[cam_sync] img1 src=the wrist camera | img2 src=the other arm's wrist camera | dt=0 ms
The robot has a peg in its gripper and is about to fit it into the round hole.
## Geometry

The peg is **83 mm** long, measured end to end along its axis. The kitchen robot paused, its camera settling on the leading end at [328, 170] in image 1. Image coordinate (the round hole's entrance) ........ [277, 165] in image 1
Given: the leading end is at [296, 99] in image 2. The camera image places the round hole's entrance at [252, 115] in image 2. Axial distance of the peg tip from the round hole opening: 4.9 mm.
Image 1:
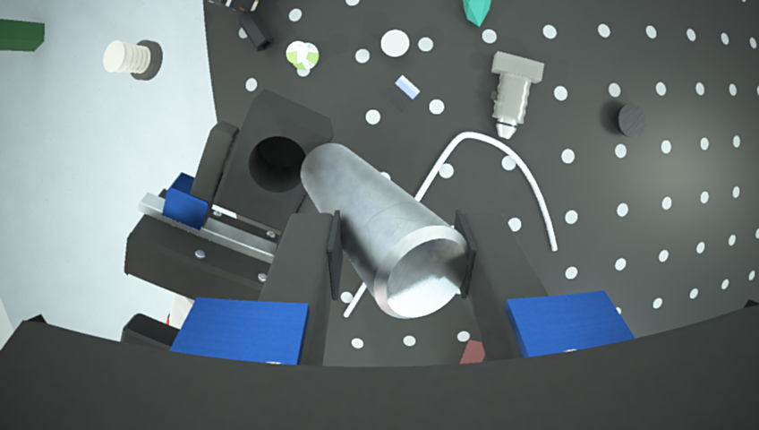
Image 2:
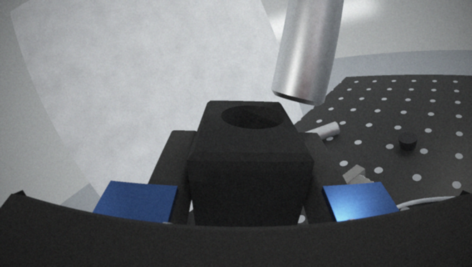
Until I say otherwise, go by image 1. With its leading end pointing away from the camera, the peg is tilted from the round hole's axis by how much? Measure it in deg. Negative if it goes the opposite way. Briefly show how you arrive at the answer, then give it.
Leading end at [328, 170]
50 mm back along its center line: [372, 218]
If it were straight, that would be at [336, 230]
The difference has a component of 11.4 px towards the camera
At about 3.0 px/mm, that's 11.4 / 3.0 = 3.8 mm
Its rear end leans asin(3.8 / 50) = 4° that way, so its leading end points away from the camera
So: +4
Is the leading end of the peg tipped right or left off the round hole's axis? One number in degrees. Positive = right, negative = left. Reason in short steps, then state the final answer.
Leading end at [328, 170]
50 mm back along its center line: [372, 218]
If it were straight, that would be at [336, 230]
The difference has a component of 34.9 px right
At about 3.36 px/mm, that's 34.9 / 3.36 = 10.4 mm
Its rear end leans asin(10.4 / 50) = 12° that way, so its leading end points left
So: -12
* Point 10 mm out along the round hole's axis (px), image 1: [275, 173]
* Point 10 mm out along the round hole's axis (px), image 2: [253, 91]
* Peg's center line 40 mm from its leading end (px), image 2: [314, 13]
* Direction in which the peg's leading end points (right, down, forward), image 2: [-0.19, 0.94, 0.30]
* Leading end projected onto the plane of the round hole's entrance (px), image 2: [295, 110]
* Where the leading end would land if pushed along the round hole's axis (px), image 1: [328, 166]
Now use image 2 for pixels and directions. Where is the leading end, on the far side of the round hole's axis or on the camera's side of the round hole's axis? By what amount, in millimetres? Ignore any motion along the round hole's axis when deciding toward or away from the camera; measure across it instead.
Far side, 12.2 mm
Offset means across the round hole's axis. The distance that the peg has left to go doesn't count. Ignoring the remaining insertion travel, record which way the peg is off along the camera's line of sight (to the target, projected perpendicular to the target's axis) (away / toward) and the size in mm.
Away, 12.2 mm
